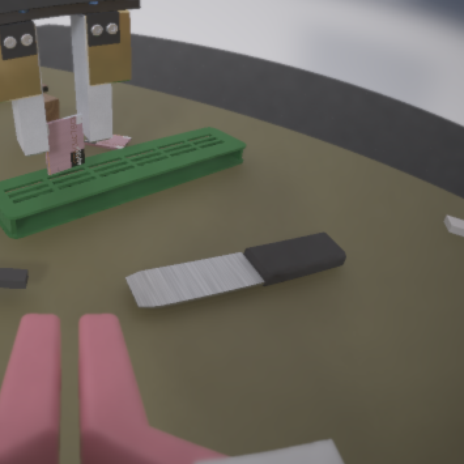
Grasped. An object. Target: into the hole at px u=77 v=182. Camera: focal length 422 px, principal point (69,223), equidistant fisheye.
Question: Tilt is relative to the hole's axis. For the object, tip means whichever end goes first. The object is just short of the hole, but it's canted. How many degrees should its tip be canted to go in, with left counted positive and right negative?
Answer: +3°
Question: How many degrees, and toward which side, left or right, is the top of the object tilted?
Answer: 3 degrees, left
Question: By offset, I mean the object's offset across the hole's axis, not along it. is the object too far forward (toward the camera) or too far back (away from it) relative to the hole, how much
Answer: too far back, 3.5 mm
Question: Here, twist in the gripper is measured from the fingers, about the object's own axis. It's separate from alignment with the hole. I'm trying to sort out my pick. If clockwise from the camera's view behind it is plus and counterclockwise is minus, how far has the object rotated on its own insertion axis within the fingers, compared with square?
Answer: -11°
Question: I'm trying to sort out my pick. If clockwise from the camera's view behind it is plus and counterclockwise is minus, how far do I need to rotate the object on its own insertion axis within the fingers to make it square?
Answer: 11°
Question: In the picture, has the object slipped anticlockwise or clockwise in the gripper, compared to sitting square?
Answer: anticlockwise
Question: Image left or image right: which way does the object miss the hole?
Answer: Image left
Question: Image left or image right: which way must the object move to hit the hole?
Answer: Image right
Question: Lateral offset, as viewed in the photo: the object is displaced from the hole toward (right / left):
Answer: Left
